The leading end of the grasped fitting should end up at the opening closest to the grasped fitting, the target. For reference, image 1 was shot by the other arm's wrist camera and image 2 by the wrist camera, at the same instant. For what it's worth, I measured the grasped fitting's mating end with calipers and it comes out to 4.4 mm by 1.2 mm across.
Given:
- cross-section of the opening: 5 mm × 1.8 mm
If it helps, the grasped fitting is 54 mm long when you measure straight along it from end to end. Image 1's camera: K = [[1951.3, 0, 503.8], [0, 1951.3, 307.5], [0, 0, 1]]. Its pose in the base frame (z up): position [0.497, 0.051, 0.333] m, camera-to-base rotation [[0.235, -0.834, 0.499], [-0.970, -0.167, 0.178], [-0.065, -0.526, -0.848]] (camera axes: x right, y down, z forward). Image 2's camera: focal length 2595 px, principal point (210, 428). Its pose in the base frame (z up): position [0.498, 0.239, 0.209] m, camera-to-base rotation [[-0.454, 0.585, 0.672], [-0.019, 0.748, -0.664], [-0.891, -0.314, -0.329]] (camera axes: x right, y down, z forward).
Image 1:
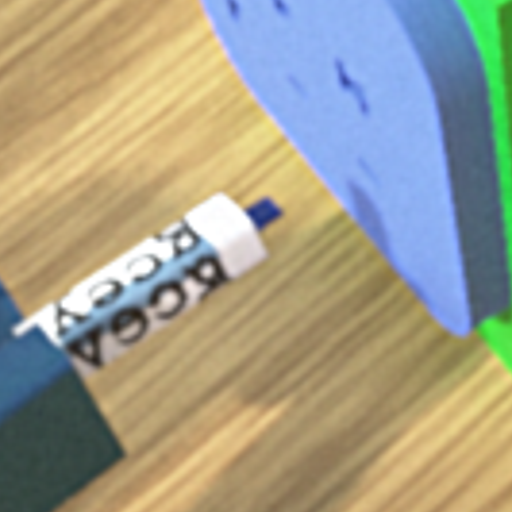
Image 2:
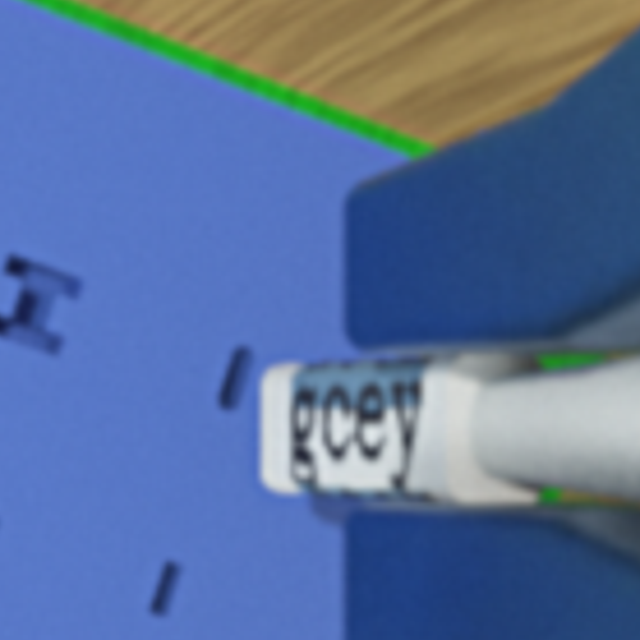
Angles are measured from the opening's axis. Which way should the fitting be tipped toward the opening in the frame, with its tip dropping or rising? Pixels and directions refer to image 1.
dropping
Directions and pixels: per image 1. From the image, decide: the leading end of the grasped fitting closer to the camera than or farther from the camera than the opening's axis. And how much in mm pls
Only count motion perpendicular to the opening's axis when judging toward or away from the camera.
Farther, 1.9 mm
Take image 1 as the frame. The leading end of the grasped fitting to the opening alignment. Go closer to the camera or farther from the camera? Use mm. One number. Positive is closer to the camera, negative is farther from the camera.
1.9
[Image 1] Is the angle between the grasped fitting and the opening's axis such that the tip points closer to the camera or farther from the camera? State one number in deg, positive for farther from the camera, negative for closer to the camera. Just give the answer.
2
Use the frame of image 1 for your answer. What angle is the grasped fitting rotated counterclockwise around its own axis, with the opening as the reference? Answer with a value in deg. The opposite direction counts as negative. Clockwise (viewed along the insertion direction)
18
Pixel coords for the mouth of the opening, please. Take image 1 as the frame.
(370, 172)
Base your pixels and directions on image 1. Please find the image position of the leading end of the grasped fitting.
(275, 205)
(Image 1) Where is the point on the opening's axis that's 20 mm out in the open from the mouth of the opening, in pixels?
(226, 258)
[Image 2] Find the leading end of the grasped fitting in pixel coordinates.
(280, 428)
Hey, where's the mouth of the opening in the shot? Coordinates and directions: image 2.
(236, 378)
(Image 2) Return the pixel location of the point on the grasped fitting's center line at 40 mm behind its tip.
(555, 428)
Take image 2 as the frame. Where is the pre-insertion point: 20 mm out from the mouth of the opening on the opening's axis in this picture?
(339, 390)
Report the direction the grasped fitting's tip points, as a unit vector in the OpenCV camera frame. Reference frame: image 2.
[-0.35, 0.00, 0.94]
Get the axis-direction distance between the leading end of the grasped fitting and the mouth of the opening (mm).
11.4 mm
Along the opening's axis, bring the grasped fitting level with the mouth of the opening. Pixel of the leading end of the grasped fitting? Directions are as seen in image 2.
(225, 419)
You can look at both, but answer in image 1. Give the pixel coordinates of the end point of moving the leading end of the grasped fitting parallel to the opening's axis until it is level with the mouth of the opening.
(356, 157)
